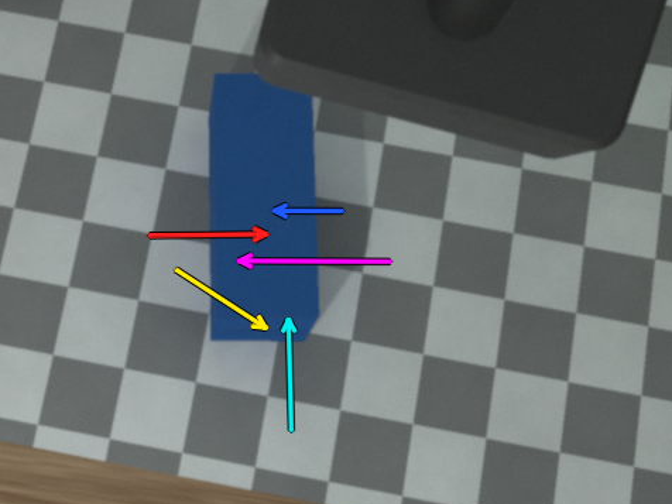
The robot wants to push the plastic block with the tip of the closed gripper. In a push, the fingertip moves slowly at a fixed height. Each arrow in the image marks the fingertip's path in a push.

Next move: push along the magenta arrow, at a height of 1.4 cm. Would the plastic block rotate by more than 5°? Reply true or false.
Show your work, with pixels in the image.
The push goes from (389, 261) to (239, 260).
In the image, it goes mostly left.
The center of mass is at (260, 209). Projected to the push's height, it's at (258, 215).
The push's line passes below the center of mass.
Pushing left, below the center of mass, turns it clockwise.
Answer: true
